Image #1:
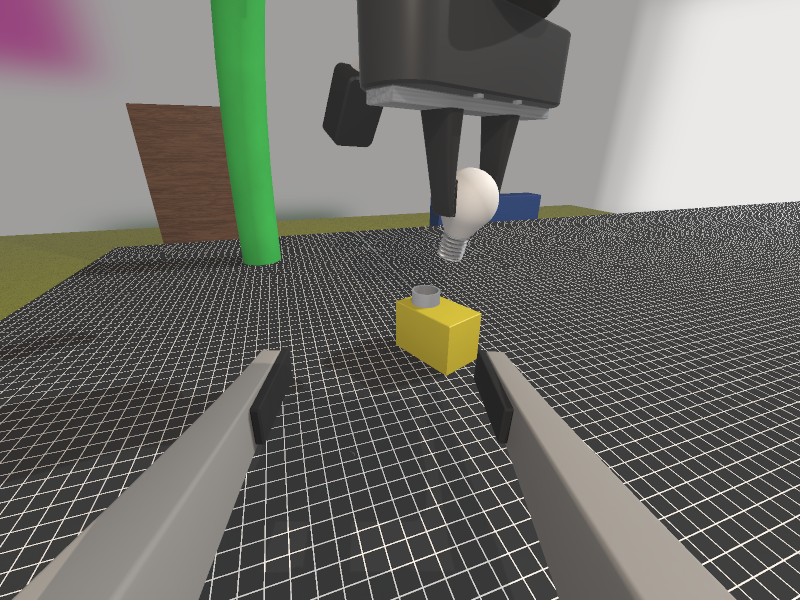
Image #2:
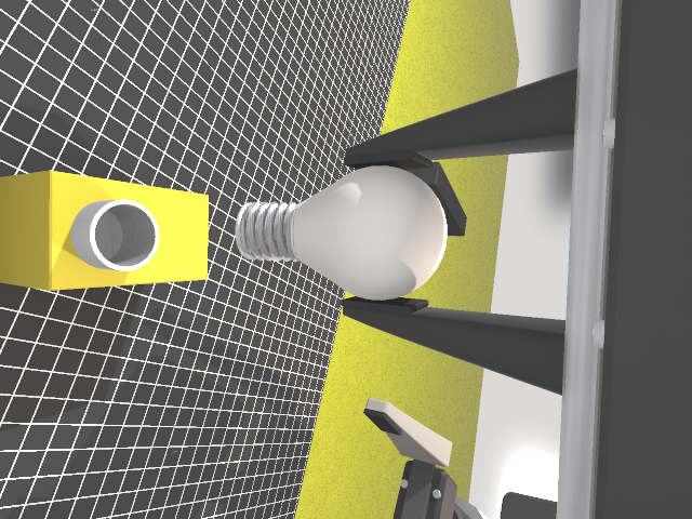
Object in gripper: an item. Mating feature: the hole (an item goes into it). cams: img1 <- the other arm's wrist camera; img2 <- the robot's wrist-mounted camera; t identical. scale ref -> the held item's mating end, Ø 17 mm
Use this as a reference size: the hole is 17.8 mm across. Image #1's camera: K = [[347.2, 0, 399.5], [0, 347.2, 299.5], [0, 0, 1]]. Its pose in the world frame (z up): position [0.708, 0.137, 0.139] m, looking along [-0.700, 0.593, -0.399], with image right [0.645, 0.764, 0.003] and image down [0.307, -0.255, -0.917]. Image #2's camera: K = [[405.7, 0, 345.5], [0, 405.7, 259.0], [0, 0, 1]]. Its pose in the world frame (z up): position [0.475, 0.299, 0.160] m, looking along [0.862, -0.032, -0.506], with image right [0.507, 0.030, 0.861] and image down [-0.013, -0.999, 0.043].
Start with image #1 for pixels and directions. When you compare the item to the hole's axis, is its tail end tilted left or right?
Right

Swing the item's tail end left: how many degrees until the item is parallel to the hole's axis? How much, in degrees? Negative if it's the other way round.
13

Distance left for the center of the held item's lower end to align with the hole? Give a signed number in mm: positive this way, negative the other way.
15

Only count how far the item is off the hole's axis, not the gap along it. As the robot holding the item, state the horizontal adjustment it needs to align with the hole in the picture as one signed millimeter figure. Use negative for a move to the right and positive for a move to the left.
+15 mm

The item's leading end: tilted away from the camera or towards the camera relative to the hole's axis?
Away

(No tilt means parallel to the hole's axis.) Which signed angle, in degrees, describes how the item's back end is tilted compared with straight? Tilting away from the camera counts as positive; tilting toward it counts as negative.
-12°

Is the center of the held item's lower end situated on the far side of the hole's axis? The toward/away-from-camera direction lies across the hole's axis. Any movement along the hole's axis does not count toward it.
No

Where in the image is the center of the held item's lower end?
(449, 255)

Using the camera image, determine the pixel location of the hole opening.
(426, 290)

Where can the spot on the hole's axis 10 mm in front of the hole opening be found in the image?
(426, 276)

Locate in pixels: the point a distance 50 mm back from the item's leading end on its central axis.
(474, 179)

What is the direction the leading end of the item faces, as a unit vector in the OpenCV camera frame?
[-0.20, 0.78, 0.59]

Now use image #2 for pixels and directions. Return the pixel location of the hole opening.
(127, 235)

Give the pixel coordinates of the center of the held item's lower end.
(248, 231)

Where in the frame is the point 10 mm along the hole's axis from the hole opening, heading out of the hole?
(148, 236)

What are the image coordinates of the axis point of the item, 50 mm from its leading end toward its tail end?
(424, 234)

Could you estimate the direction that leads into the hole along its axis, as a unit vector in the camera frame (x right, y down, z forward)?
[-0.86, -0.04, 0.51]

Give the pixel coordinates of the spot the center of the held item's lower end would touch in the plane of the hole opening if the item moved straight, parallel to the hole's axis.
(181, 230)

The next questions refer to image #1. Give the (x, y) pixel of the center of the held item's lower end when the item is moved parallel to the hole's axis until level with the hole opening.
(447, 296)
